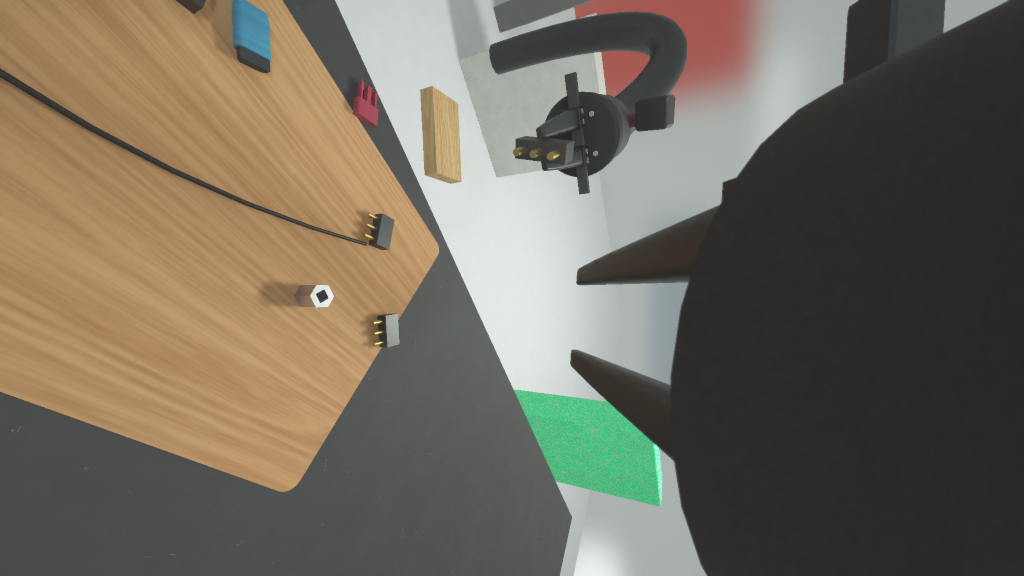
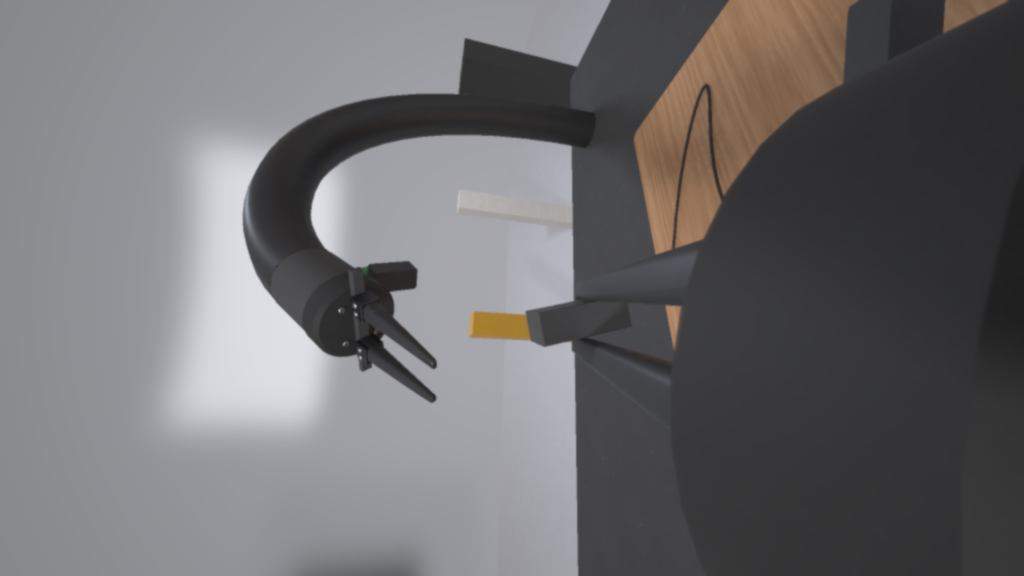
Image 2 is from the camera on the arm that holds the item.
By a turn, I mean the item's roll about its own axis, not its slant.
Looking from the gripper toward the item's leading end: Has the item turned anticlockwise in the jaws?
Yes

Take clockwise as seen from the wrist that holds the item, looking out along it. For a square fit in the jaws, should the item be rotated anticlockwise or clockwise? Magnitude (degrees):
15.2 deg clockwise

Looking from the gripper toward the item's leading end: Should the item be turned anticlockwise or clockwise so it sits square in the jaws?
Clockwise

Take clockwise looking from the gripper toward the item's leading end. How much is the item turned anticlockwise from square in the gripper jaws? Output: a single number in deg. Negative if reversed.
15.2
